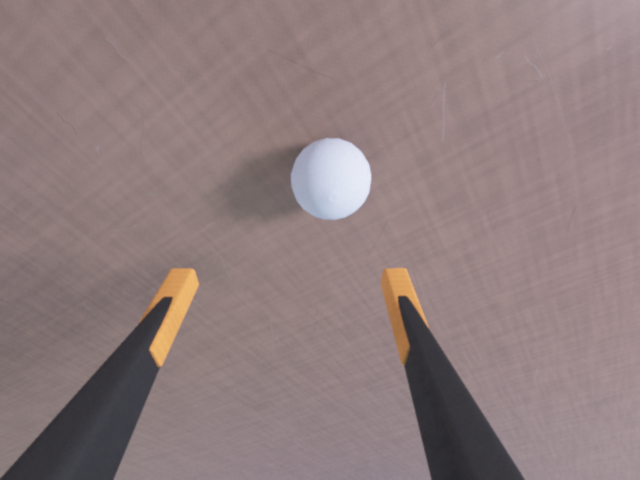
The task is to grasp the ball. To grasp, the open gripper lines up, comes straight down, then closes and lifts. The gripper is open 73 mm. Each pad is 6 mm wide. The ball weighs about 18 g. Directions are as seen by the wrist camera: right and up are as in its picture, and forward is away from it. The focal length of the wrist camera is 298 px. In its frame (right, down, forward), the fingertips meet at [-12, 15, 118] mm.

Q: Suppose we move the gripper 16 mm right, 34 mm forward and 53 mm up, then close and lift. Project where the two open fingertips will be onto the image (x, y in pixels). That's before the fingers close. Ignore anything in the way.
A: [255, 165] and [398, 165]

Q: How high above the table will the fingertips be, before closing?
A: 7 mm

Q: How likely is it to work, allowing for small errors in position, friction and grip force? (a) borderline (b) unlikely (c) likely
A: c
